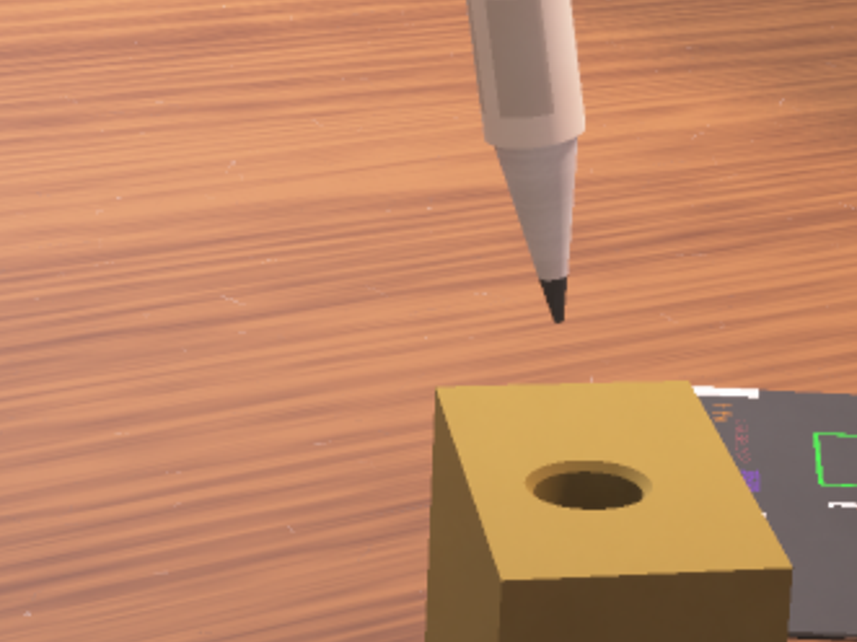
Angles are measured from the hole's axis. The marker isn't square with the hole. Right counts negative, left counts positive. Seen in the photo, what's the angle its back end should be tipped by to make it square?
-9°
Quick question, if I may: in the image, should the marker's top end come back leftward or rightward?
It should come back 9° rightward.
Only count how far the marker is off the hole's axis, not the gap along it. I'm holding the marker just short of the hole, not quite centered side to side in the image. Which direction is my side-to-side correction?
Rightward.
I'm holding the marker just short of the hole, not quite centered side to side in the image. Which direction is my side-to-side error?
Leftward.
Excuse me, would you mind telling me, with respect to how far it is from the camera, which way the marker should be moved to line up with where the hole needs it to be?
Farther from the camera
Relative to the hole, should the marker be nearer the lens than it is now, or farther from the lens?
Farther
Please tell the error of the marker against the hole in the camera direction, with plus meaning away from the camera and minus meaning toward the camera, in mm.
-13.7 mm
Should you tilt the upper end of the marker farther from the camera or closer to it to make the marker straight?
farther
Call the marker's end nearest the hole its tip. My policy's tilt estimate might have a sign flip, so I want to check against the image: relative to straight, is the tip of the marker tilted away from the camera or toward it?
The tip is tilted away from the camera.
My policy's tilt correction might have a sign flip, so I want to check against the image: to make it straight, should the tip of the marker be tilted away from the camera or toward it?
The tip should be tilted toward the camera.
